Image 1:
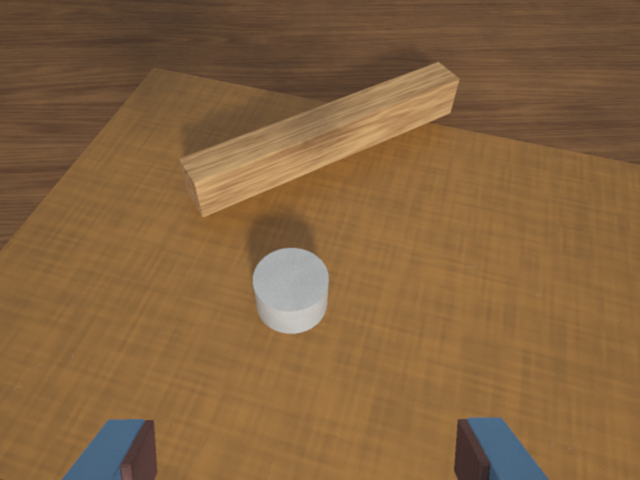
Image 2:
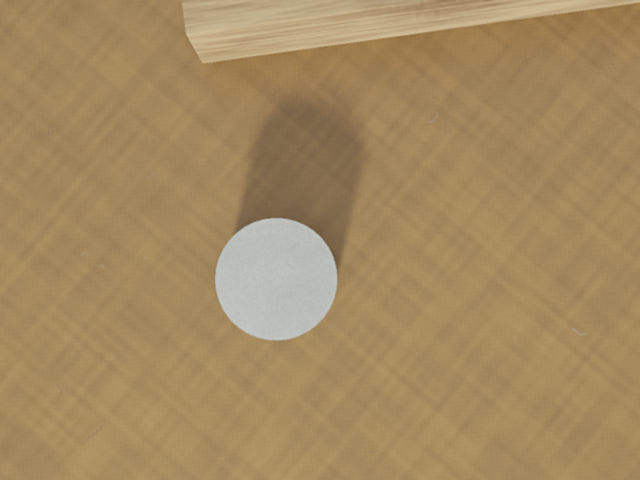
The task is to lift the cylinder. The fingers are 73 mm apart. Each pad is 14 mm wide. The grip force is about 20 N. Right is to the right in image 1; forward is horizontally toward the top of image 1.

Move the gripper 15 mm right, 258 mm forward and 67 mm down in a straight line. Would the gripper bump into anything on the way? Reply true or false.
false
